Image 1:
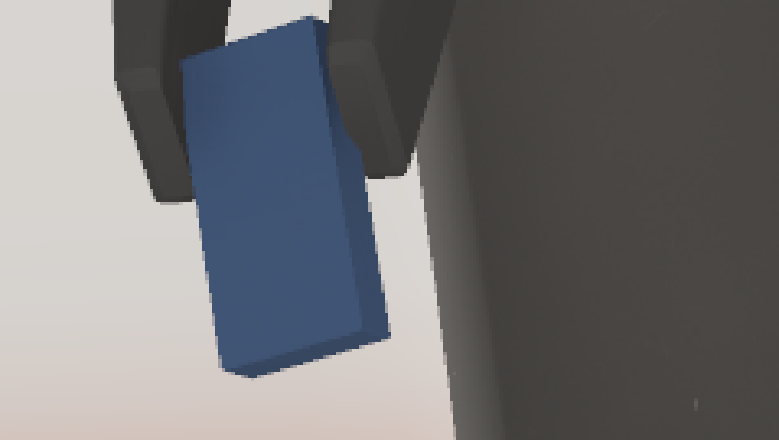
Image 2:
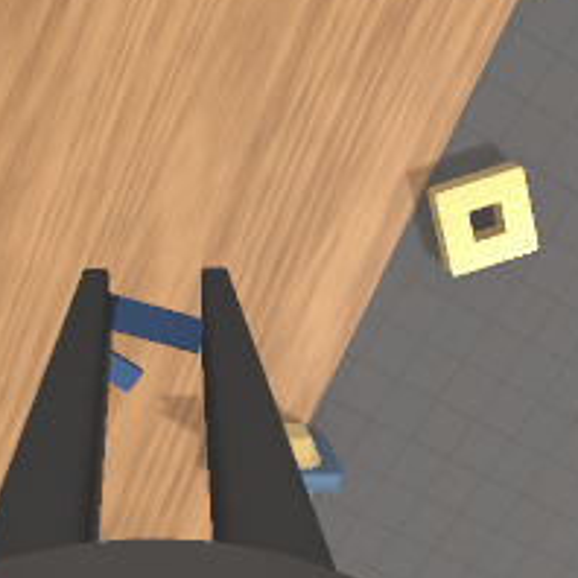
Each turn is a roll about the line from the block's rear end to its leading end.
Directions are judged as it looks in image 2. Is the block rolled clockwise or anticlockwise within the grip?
Clockwise
